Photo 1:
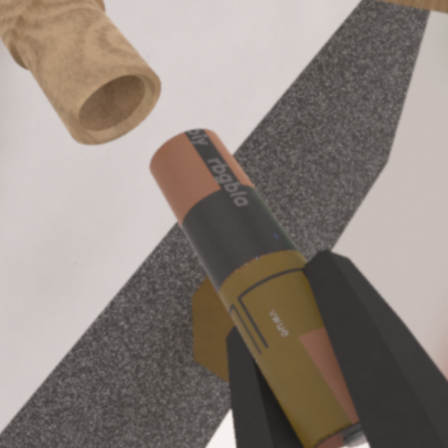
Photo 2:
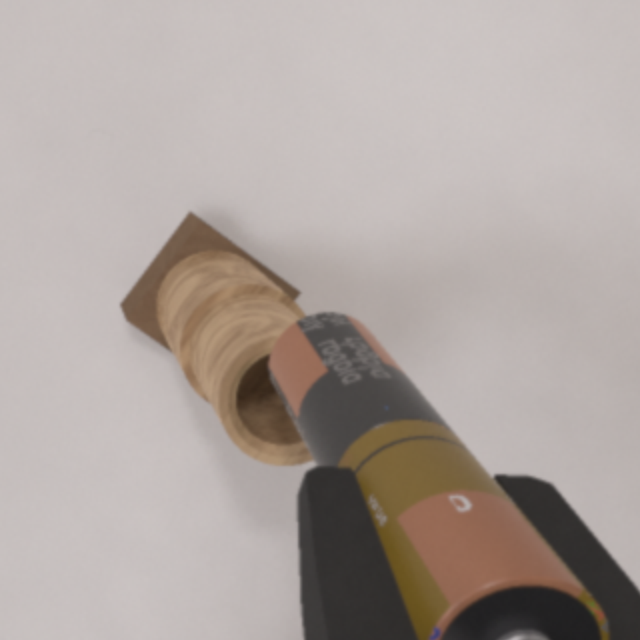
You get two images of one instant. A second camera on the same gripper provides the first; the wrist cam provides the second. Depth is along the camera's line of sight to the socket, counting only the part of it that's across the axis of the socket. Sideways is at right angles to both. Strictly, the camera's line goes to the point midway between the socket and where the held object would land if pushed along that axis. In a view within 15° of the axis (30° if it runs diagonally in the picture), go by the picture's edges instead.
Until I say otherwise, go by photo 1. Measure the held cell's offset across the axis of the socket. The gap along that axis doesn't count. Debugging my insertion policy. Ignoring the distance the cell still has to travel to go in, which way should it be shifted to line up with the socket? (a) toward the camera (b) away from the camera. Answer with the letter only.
a

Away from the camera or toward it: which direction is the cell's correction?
Toward the camera.

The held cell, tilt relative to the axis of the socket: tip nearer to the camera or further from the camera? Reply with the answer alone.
Further

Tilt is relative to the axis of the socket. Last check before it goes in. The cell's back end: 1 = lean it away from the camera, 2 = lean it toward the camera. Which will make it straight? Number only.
1

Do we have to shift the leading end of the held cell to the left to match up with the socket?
Yes
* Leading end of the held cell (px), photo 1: (183, 154)
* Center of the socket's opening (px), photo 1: (115, 108)
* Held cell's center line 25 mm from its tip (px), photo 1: (236, 238)
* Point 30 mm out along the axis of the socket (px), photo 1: (184, 202)
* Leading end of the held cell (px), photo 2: (323, 361)
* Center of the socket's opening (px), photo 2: (287, 401)
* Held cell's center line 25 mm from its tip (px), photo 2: (376, 440)
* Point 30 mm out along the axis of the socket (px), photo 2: (342, 470)
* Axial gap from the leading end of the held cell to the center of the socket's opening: 15.1 mm
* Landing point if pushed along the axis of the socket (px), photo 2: (297, 335)
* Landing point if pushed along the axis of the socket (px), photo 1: (150, 112)

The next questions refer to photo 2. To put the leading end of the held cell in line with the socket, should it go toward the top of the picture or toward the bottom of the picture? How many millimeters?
12.8 mm down

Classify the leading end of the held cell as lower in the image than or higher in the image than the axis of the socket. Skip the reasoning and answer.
Higher
